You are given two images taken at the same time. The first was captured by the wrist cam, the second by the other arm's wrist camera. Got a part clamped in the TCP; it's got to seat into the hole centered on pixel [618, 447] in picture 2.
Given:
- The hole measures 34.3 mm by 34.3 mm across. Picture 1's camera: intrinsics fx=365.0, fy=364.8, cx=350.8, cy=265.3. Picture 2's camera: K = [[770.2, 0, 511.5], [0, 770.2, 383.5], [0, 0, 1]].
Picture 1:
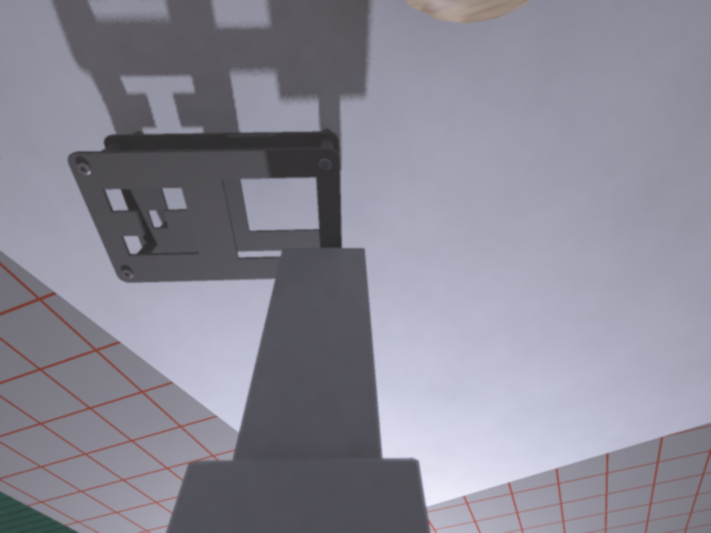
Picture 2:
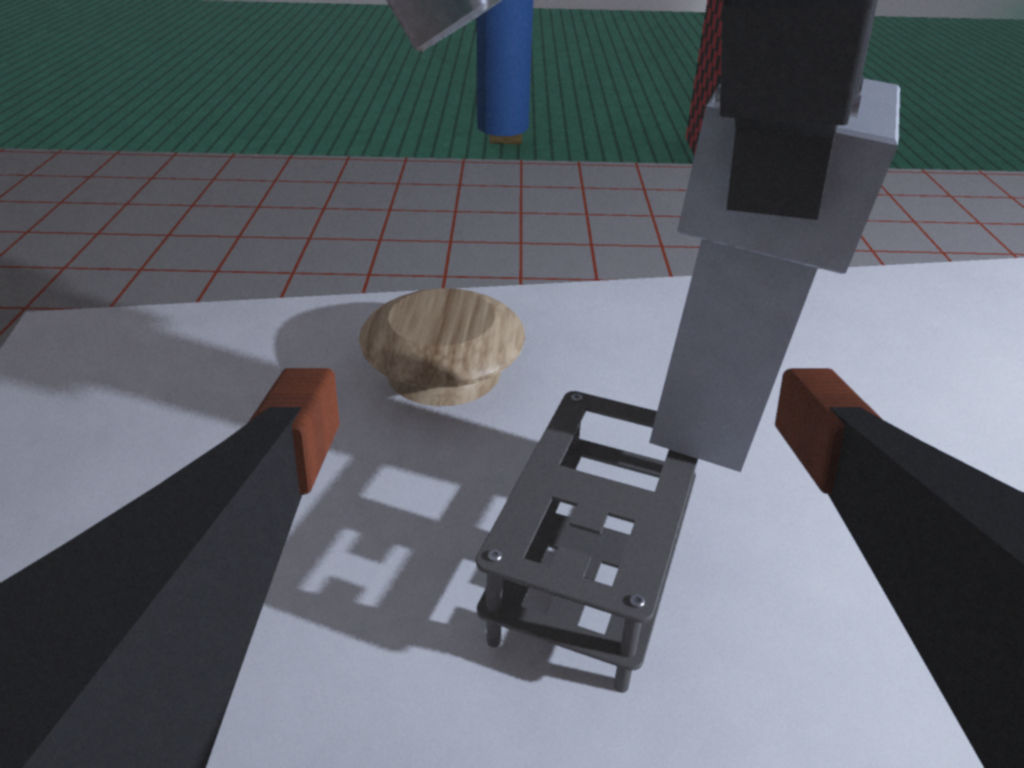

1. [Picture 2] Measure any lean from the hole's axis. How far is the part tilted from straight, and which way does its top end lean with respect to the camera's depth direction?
2 degrees, top end toward the camera
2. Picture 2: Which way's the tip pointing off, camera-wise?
Away from the camera.
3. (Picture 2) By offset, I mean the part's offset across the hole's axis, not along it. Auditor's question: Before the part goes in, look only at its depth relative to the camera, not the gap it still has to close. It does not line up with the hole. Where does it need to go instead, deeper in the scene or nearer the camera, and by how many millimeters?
Nearer the camera, 15.8 mm
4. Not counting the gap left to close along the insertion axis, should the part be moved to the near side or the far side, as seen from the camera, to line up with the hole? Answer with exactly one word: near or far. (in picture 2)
near
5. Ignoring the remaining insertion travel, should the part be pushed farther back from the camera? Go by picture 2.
No.
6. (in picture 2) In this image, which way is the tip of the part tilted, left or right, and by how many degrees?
Left, 4 degrees
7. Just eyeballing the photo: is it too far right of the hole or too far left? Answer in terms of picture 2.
It's too far right.
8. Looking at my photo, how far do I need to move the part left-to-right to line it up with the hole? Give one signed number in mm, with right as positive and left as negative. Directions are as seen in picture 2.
-28.7 mm
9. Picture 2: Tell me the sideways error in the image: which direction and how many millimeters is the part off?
Right, 28.7 mm
